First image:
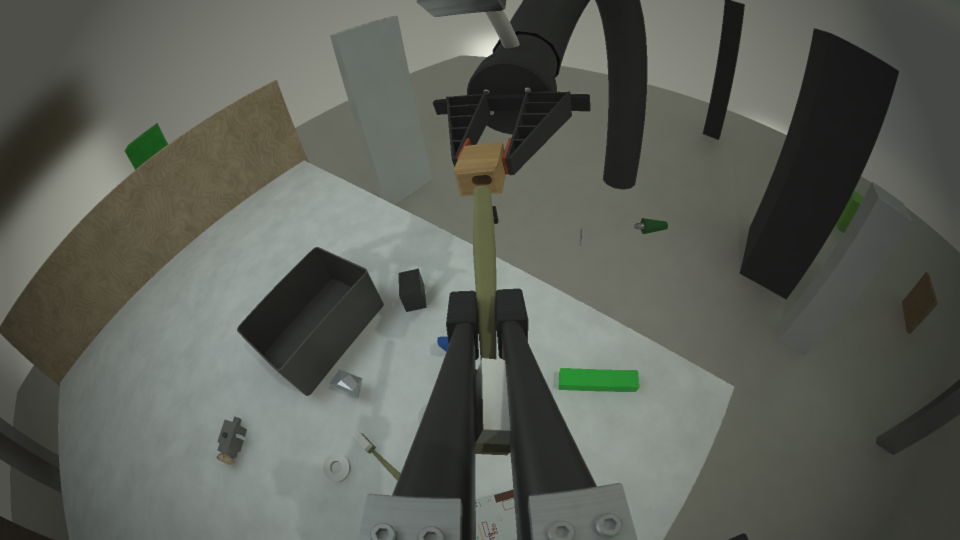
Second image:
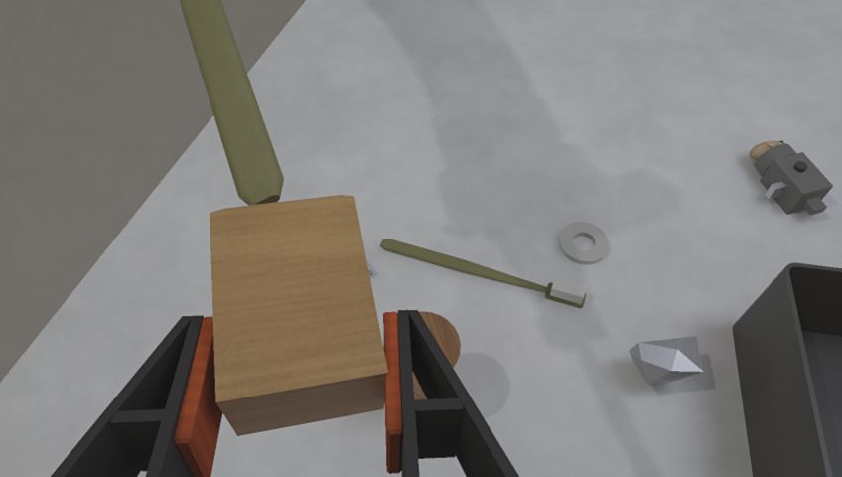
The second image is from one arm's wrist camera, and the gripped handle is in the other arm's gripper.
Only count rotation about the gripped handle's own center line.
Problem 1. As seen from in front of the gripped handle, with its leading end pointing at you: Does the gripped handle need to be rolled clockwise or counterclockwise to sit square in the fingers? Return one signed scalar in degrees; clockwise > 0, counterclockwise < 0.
14

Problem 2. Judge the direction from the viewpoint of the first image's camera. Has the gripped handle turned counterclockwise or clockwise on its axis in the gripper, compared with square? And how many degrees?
Clockwise, 14°

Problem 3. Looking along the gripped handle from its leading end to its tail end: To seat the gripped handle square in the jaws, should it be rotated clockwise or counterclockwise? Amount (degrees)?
Clockwise, 14°
